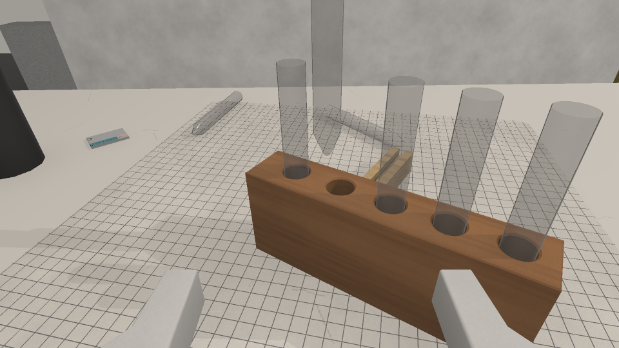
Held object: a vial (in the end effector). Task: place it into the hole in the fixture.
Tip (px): [326, 154]
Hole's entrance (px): [340, 186]
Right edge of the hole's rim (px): [354, 186]
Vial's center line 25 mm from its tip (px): [327, 104]
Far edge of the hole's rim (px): [340, 178]
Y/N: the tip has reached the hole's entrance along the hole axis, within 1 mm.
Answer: No
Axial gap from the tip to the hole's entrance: 12 mm
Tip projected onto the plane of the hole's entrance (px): [326, 175]
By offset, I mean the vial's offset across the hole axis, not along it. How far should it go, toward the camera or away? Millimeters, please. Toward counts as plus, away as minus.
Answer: +9 mm
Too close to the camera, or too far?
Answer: Too far.
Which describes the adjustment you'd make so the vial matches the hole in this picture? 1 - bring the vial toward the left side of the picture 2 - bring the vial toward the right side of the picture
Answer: 2
